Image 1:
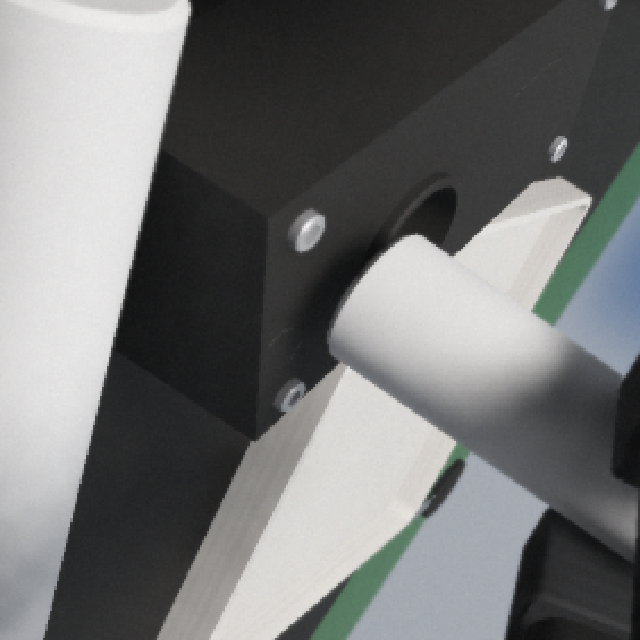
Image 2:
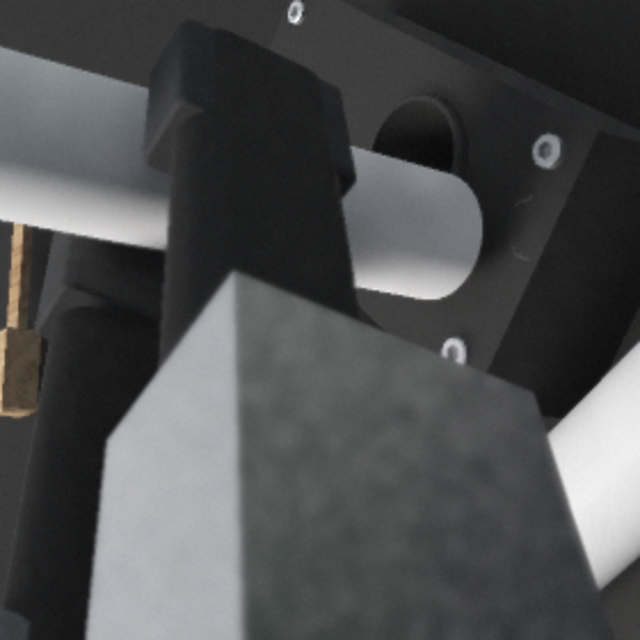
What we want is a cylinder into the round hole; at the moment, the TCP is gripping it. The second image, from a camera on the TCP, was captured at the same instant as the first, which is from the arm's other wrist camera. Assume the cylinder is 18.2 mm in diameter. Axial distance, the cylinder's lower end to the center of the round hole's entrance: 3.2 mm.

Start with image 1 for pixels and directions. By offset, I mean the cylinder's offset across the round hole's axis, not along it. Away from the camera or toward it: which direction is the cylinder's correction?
Away from the camera.
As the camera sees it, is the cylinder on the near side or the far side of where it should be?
the near side
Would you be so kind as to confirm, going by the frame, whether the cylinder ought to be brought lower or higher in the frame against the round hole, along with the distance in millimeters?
Higher, 8.1 mm
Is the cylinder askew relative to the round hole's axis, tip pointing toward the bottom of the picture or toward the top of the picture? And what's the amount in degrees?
2 degrees up
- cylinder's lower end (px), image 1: (372, 292)
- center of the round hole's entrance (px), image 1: (416, 246)
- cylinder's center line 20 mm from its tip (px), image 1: (506, 385)
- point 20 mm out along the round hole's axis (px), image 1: (538, 326)
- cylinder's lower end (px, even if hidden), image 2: (437, 236)
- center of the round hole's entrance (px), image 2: (409, 159)
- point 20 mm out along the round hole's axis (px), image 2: (308, 134)
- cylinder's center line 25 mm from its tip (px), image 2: (302, 204)
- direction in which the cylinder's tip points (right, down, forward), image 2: [0.82, 0.24, 0.52]
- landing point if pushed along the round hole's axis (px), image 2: (453, 239)
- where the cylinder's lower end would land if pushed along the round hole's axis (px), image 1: (350, 277)
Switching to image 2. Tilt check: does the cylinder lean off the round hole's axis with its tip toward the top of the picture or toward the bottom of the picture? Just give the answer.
down
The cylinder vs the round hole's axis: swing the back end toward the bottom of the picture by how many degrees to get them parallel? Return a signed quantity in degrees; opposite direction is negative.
2
